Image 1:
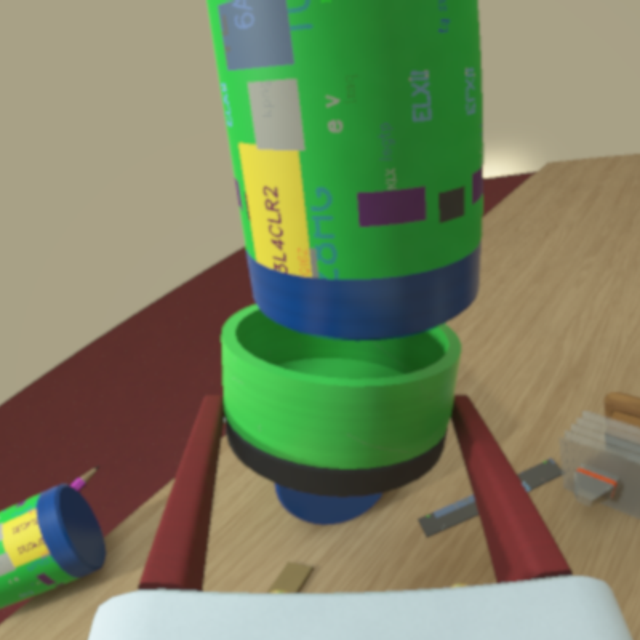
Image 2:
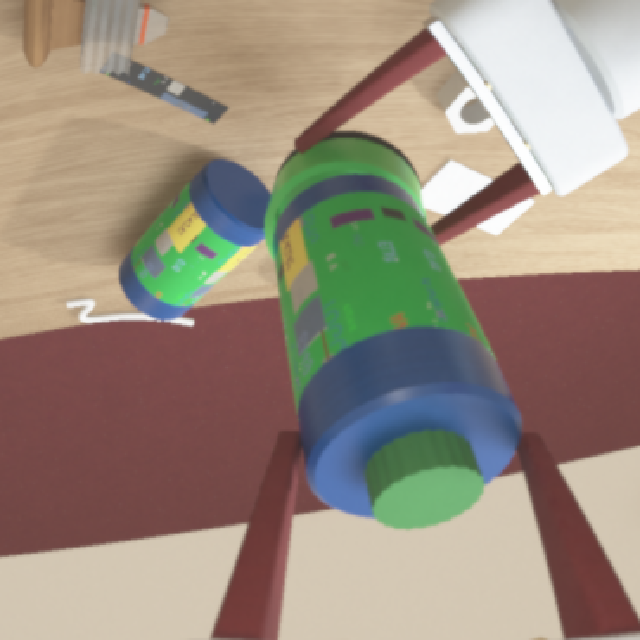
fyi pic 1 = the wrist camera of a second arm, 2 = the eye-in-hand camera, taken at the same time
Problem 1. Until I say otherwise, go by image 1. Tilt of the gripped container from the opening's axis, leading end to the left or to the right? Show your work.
Leading end at (366, 286)
50 mm back along its center line: (353, 108)
If it were straight, that would be at (375, 107)
The difference has a component of 21.9 px to the left
At about 3.94 px/mm, that's 21.9 / 3.94 = 5.6 mm
Its rear end leans asin(5.6 / 50) = 6° that way, so its leading end points to the right
Answer: right
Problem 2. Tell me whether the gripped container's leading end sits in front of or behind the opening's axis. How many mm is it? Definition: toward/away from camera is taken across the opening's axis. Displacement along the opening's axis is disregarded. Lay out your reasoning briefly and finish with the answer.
Image 1: leading end at (366, 286), opening at (342, 331)
Image 2: leading end at (349, 238), opening at (345, 234)
Let g be the gap along the axis, d the offset away from image 1's camera, and s the offset to the right in image 1
s ≈ 6.2 mm
In image 1 it looks 13.0 mm out along the axis: 0.93 g + 0.36 d - 0.01 s = 13.0
In image 2 it looks 1.4 mm across the axis (right is positive): -0.84 d - 0.54 s = 1.4
Solving: g = 16.2 mm, d = -5.7 mm
Answer: in front, 5.7 mm
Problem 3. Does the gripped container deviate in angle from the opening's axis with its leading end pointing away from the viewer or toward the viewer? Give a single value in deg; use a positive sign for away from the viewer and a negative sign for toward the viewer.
9
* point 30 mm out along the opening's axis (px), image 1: (347, 233)
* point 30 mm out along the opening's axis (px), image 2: (344, 274)
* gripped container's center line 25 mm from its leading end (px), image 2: (360, 274)
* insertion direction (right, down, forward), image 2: [0.04, -0.76, 0.64]
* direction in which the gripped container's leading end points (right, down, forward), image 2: [-0.16, -0.76, 0.63]
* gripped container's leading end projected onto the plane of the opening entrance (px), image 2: (349, 219)
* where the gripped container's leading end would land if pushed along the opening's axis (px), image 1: (362, 339)
